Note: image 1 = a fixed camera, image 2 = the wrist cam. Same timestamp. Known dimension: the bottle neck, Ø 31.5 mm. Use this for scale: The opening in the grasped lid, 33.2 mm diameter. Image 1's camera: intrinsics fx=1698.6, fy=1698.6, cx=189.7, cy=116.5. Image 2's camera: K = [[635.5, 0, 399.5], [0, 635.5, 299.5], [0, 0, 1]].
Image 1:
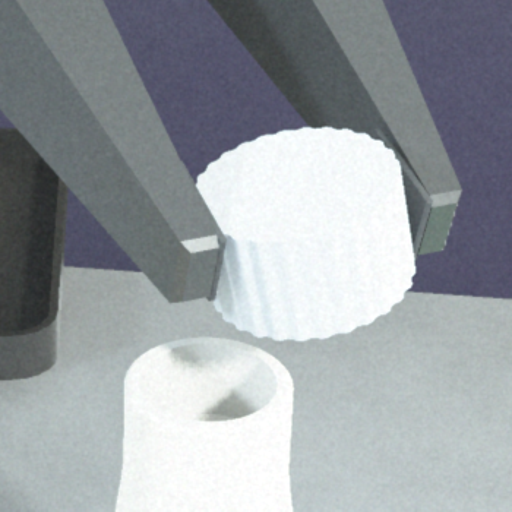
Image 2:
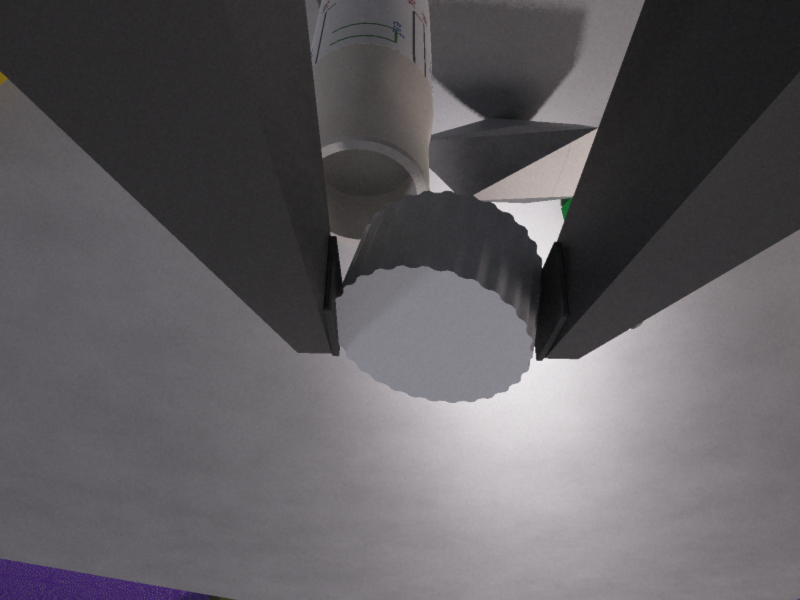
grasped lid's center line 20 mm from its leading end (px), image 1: (295, 186)
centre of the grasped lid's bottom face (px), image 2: (449, 265)
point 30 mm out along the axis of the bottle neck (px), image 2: (351, 296)
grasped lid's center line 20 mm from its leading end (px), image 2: (430, 337)
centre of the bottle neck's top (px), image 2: (360, 197)

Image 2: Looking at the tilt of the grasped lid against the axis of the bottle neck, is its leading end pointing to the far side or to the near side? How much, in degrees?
far side, 1°

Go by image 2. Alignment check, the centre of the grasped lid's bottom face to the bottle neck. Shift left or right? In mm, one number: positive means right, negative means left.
-19.5
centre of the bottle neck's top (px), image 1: (208, 381)
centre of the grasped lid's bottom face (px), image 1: (312, 277)
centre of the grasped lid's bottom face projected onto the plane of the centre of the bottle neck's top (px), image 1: (306, 365)
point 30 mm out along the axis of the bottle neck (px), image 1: (213, 240)
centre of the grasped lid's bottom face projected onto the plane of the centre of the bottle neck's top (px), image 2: (446, 205)
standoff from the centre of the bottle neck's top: 19.3 mm

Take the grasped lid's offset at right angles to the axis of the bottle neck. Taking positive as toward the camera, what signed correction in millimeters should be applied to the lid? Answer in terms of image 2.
+2.1 mm

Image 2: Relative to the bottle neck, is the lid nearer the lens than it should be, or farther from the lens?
Farther

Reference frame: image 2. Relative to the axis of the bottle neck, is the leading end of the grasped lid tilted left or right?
right

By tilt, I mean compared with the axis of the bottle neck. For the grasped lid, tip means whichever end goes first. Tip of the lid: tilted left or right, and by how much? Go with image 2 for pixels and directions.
Right by 13°

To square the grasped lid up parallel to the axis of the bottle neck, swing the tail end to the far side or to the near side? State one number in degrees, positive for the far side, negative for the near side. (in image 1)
5
